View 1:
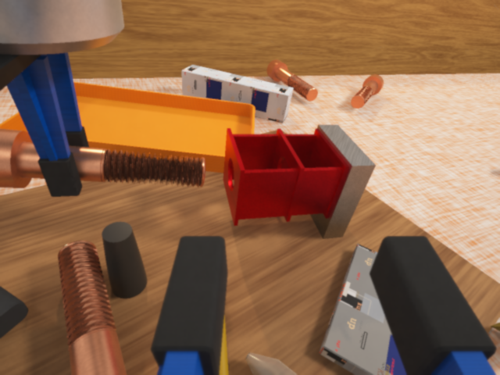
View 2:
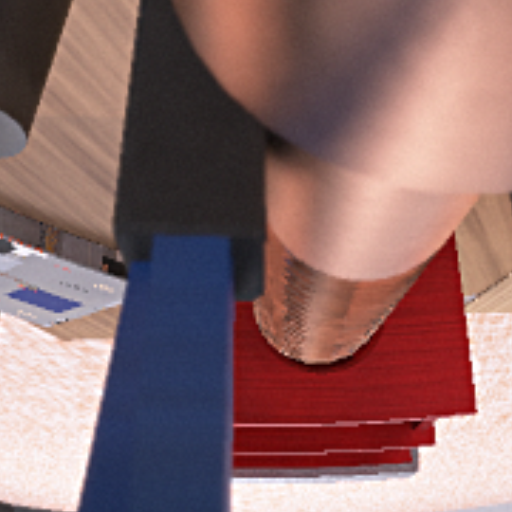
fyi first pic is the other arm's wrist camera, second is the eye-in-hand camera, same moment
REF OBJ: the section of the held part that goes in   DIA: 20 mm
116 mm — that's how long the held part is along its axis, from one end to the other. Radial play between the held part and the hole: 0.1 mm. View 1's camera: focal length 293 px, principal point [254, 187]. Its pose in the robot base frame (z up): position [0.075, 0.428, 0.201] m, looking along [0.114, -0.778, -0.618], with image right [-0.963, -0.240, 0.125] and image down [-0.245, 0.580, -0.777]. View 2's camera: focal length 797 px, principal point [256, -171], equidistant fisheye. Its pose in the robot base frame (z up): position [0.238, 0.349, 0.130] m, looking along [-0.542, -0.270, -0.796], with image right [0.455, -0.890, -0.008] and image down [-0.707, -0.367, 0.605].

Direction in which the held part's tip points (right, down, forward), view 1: [0.95, 0.05, 0.31]
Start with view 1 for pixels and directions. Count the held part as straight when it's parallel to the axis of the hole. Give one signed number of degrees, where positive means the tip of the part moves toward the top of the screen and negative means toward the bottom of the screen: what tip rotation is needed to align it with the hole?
5.9
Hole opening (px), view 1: [230, 174]
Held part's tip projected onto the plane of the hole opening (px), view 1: [231, 171]
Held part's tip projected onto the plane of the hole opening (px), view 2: [309, 337]
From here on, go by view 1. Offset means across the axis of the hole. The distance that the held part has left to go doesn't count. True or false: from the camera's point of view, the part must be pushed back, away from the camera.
True
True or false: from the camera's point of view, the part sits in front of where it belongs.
True
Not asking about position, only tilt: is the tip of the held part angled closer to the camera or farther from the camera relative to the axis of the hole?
Farther
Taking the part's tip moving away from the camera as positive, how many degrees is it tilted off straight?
3.4°
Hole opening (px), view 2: [321, 315]
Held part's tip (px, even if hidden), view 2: [315, 305]
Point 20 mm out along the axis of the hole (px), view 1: [200, 175]
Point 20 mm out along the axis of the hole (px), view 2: [330, 278]
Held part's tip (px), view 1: [203, 172]
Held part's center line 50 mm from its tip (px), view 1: [118, 166]
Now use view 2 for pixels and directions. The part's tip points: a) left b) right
a
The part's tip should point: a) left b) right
b
